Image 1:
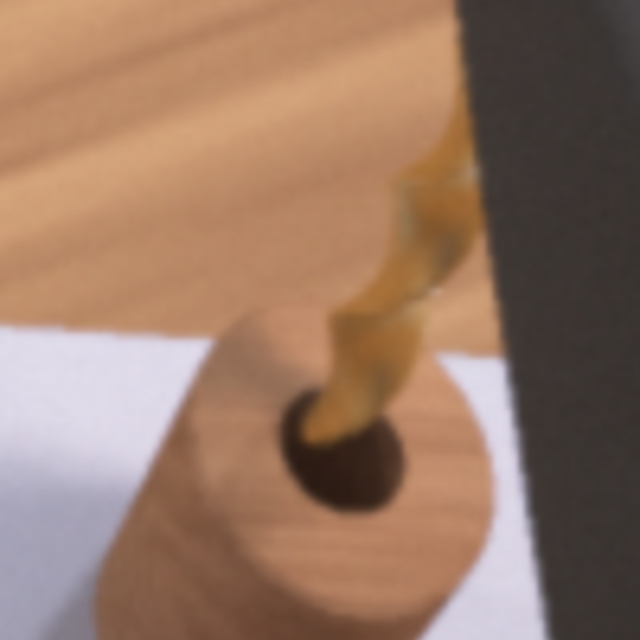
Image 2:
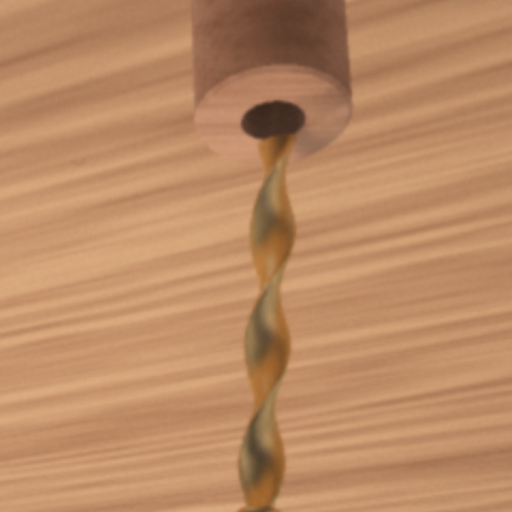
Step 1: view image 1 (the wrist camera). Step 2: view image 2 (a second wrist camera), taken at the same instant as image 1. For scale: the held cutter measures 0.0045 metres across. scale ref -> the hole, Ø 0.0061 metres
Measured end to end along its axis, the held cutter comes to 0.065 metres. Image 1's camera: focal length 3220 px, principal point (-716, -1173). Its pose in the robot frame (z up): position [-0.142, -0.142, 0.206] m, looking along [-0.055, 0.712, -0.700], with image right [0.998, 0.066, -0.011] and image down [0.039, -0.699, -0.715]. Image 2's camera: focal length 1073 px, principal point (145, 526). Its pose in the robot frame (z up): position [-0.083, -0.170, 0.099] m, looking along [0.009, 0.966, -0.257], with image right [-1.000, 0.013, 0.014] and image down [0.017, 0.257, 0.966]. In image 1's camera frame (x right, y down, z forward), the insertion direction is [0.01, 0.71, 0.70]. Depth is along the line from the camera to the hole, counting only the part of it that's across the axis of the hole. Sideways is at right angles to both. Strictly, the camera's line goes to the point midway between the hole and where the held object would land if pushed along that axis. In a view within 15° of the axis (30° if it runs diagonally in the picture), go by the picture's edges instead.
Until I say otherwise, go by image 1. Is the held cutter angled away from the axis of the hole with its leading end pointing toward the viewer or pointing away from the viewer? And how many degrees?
10.4 deg toward

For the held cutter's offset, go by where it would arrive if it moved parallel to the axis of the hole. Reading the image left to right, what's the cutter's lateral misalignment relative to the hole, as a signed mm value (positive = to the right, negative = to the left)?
-1.0 mm

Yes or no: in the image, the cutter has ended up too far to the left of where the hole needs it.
Yes

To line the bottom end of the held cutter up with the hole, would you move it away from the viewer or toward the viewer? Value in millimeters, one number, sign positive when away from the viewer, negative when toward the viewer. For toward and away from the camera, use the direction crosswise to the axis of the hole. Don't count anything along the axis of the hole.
-0.6
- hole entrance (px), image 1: (341, 450)
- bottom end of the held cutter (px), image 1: (335, 415)
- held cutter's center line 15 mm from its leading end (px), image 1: (417, 243)
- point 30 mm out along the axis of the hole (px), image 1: (493, 198)
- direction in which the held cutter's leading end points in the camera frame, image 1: [-0.07, 0.82, 0.57]
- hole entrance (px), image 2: (273, 121)
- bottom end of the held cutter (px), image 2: (277, 141)
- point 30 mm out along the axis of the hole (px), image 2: (288, 417)
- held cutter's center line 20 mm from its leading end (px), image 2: (267, 345)
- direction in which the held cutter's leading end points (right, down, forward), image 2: [0.06, -0.99, 0.09]
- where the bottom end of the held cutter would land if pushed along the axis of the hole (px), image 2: (276, 128)
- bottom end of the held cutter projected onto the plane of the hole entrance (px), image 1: (329, 426)

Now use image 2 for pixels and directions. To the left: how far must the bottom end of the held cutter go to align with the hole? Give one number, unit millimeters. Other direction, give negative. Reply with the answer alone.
0.3
